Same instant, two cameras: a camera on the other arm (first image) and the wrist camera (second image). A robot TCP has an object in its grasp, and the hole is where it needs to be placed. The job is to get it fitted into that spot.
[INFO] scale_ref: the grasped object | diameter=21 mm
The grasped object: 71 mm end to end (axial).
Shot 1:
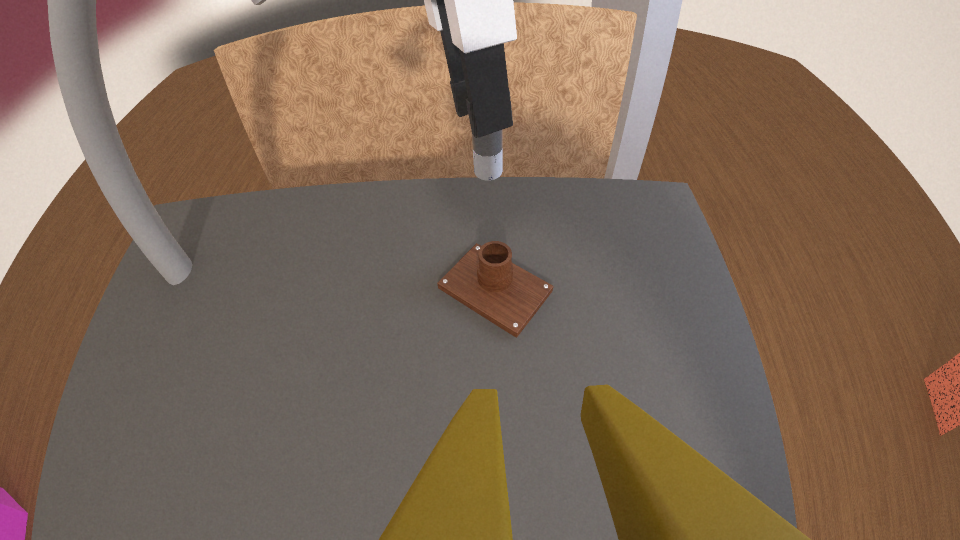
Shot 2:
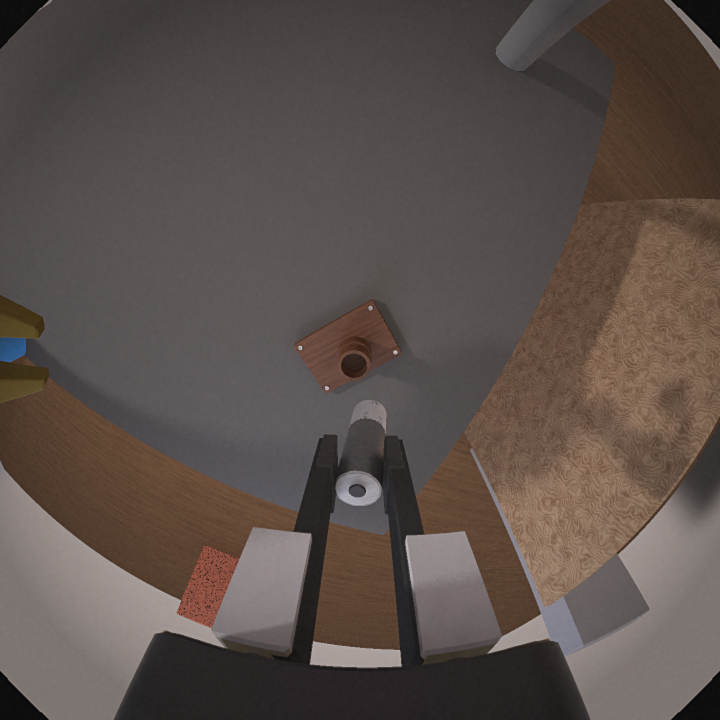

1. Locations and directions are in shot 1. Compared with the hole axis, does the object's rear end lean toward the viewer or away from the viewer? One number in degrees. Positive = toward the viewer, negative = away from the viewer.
6.5

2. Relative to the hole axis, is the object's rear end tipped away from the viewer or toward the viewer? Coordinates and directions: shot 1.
toward

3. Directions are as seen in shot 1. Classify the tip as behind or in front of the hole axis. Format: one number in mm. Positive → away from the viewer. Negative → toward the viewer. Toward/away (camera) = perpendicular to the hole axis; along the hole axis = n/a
10

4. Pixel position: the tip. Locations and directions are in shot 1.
(488, 170)

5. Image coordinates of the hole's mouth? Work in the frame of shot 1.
(495, 253)

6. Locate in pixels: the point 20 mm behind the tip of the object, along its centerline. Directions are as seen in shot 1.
(487, 150)

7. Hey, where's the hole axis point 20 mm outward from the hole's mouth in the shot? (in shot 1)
(495, 238)

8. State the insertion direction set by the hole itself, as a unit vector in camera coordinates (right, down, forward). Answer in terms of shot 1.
[0.03, 0.61, 0.80]

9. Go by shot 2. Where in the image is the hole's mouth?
(354, 365)

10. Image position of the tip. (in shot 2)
(369, 414)

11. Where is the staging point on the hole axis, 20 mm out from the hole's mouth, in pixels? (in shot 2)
(353, 375)

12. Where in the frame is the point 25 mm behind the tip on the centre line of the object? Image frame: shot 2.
(366, 435)

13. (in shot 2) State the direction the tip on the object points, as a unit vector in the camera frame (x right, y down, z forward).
[0.10, -0.30, 0.95]

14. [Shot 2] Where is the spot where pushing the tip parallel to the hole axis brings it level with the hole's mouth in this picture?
(367, 365)

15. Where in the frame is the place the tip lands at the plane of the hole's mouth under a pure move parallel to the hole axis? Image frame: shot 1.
(489, 244)

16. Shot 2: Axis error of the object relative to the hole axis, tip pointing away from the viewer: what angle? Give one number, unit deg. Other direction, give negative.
3.3

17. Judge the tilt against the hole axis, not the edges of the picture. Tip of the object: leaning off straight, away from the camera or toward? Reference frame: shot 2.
Away
